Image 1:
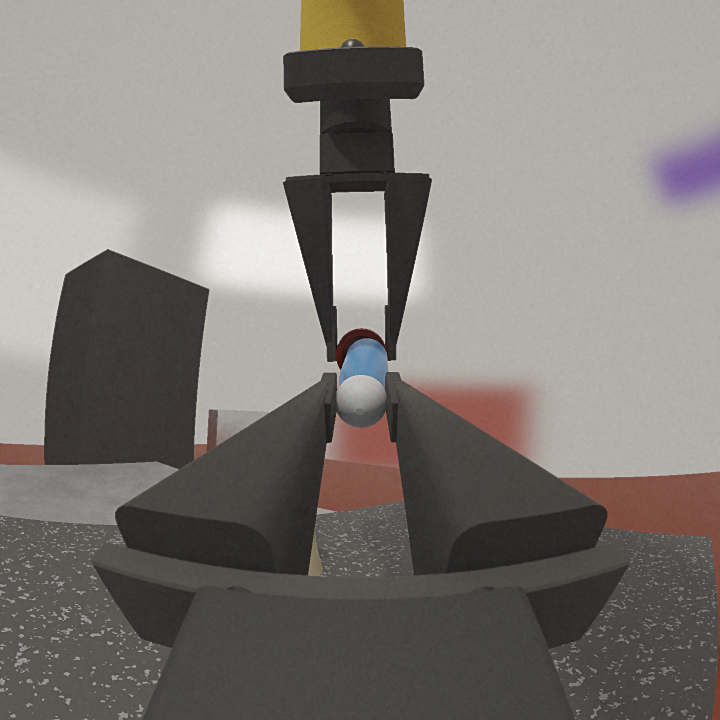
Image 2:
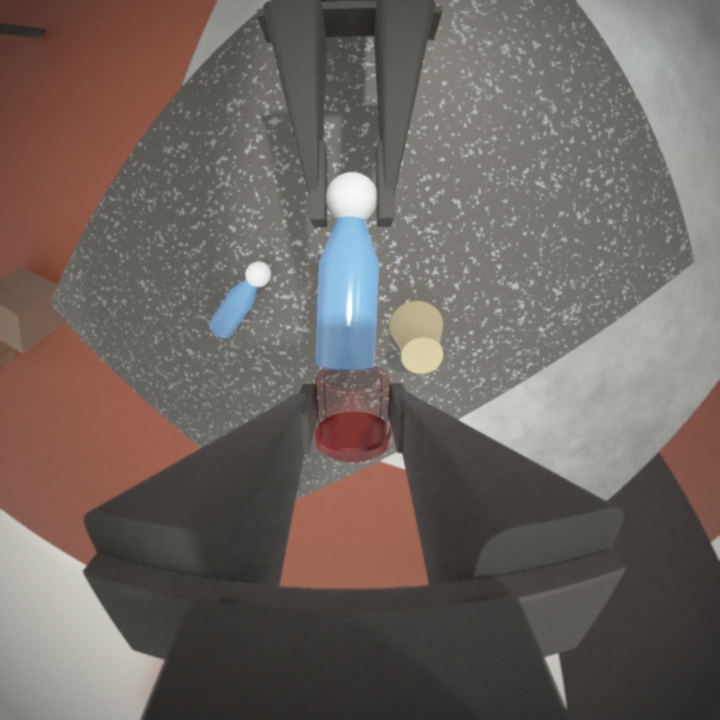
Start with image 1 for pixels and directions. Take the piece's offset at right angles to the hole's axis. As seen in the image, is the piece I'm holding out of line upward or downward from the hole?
downward
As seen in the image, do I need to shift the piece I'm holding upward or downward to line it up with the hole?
upward
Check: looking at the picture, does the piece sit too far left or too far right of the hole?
Too far right
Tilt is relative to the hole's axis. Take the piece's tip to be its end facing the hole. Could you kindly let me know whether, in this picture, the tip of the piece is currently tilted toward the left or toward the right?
The tip is tilted toward the right.
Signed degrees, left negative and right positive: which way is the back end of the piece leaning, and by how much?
-3°
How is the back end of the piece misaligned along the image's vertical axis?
Tilted down
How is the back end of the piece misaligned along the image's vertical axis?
Tilted down
